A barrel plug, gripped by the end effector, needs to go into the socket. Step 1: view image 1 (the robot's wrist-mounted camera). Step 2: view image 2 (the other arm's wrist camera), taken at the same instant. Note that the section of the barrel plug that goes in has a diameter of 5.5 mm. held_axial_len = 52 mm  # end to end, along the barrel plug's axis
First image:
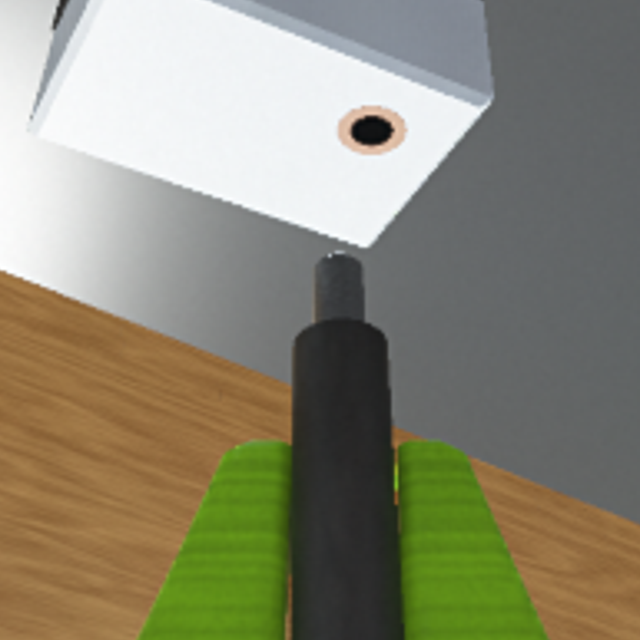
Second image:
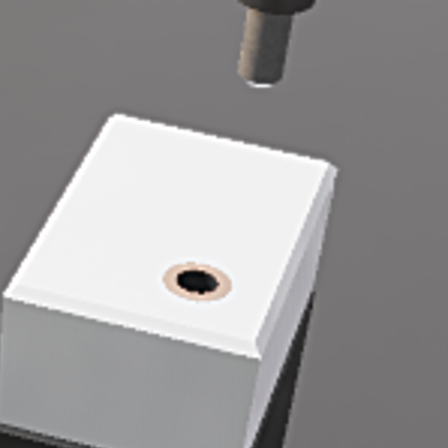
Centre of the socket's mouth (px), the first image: [371, 130]
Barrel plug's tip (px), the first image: [338, 263]
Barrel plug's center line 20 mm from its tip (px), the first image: [342, 421]
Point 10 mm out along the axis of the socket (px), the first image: [372, 187]
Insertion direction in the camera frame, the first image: [0.00, -0.70, 0.71]
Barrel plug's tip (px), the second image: [259, 79]
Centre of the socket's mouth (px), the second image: [197, 281]
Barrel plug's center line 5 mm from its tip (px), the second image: [265, 41]
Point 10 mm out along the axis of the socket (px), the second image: [208, 214]
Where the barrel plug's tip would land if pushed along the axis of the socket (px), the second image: [227, 264]
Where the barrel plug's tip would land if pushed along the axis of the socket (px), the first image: [341, 102]
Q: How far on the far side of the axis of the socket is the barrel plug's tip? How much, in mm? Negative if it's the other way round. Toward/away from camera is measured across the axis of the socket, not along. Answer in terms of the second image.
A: 5
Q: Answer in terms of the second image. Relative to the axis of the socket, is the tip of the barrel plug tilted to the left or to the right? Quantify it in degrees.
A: 0.1° right
